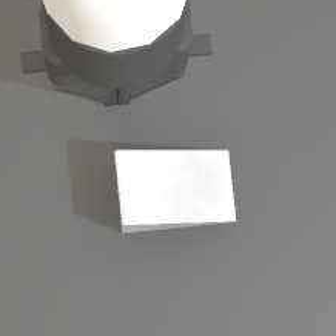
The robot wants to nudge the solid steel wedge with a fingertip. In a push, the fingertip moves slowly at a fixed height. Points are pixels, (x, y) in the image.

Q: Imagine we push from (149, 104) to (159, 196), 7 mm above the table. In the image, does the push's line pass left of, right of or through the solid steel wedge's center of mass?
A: Through it

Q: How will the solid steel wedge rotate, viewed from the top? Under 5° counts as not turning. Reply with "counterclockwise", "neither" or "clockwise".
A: neither
